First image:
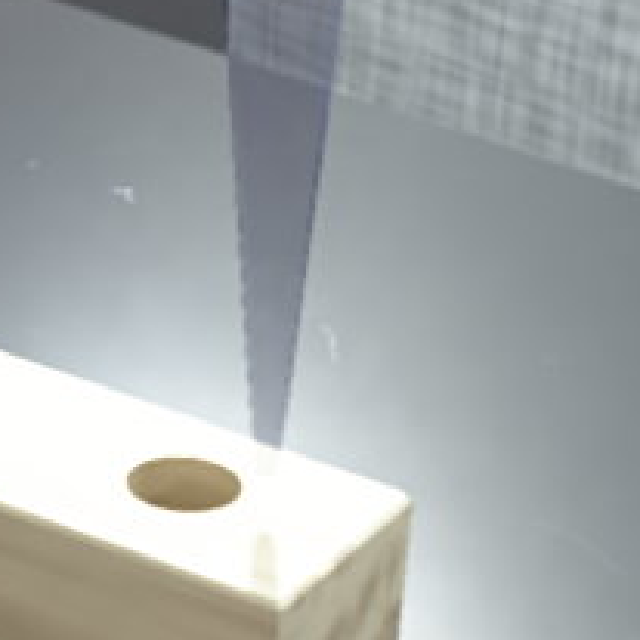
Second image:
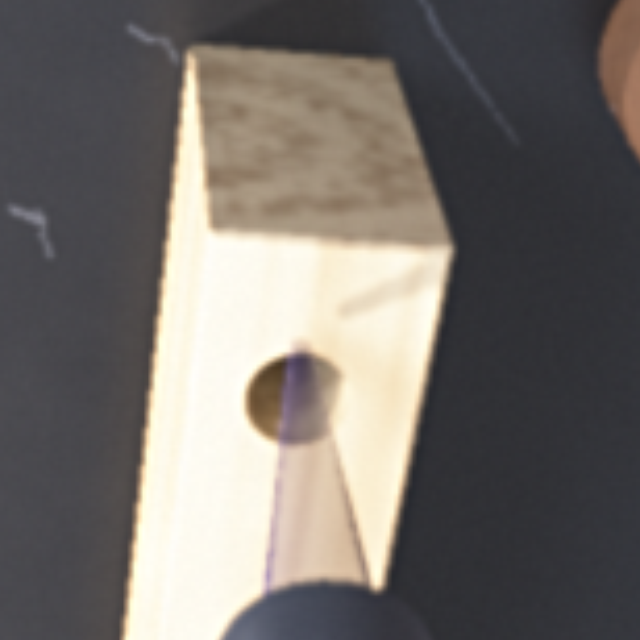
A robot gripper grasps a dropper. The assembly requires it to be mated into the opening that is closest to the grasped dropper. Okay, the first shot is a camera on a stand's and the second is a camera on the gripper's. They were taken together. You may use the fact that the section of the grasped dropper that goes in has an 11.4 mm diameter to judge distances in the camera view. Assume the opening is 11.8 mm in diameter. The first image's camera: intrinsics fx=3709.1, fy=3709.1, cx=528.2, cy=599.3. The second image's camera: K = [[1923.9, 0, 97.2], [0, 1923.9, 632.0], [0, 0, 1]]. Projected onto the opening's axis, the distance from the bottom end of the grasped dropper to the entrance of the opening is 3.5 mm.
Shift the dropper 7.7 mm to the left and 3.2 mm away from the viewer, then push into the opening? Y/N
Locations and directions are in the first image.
No. Swing the dropper's rear end 3 degrees toward the viewer, pivoting on its tip. Then make that move, and guide it straight in.
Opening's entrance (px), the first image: [184, 483]
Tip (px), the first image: [265, 474]
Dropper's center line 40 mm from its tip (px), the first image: [280, 77]
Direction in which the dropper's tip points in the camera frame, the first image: [-0.07, 0.88, 0.47]
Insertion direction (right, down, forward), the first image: [-0.10, 0.85, 0.51]
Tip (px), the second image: [300, 346]
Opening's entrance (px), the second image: [296, 399]
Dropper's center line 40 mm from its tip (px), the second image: [316, 578]
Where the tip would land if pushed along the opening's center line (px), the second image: [298, 331]
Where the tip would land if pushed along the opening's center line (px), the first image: [263, 505]
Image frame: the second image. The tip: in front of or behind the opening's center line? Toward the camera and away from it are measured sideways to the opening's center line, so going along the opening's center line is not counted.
In front
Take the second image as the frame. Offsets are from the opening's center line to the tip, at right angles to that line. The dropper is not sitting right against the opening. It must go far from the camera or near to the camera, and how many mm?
Far from the camera, by 8.2 mm.
